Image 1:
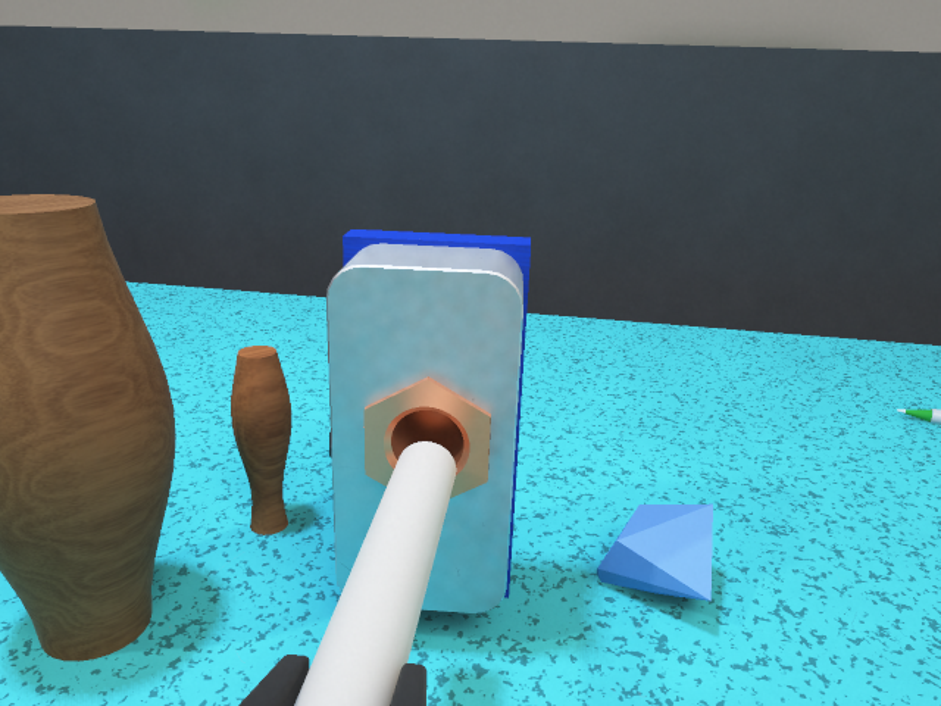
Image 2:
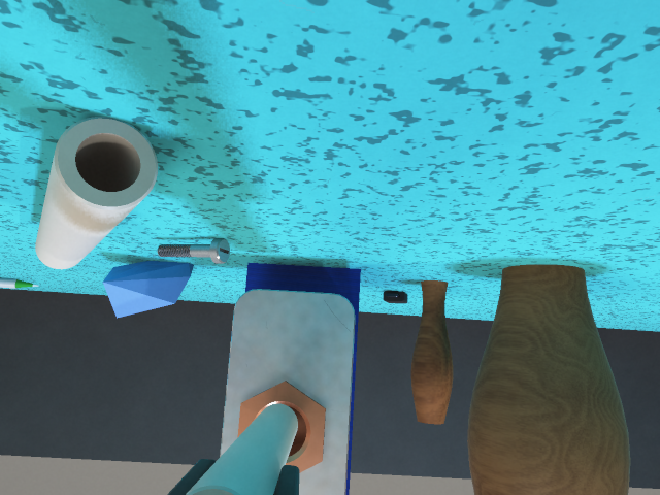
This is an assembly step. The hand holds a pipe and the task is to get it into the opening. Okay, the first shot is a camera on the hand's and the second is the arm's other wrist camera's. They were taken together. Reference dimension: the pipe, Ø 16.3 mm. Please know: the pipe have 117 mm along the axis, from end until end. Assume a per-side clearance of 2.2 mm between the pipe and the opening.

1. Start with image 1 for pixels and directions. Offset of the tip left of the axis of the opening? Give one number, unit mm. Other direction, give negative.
-1.6

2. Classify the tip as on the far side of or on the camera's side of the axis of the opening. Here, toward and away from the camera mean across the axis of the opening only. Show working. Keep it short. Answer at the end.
Tip at (426, 468), opening at (426, 446)
Gap along the axis ≈ 5.7 mm
Pushed straight in, it lands at (429, 458)
Its miss has a component of 10.7 px away from the camera
Scale that way ≈ 3.15 px/mm
Offset = 10.7 / 3.15 = 3.4 mm
=> far side

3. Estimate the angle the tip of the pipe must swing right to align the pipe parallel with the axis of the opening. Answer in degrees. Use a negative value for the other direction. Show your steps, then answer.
Tip at (426, 468)
50 mm back along its center line: (388, 581)
If it were straight, that would be at (398, 583)
The difference has a component of 9.7 px left
At about 4.74 px/mm, that's 9.7 / 4.74 = 2.0 mm
Its back end leans asin(2.0 / 50) = 2° that way, so its tip points right
=> -2
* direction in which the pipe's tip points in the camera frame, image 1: [0.10, -0.33, 0.94]
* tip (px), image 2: (277, 424)
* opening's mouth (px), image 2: (281, 432)
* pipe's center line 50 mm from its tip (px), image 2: (261, 452)
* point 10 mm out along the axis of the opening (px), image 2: (277, 436)
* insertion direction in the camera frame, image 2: [0.04, 0.18, 0.98]
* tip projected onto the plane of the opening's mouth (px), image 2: (279, 422)

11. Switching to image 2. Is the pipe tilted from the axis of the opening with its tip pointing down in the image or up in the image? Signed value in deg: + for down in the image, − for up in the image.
0

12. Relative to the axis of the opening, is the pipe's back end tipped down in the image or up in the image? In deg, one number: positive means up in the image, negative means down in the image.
0
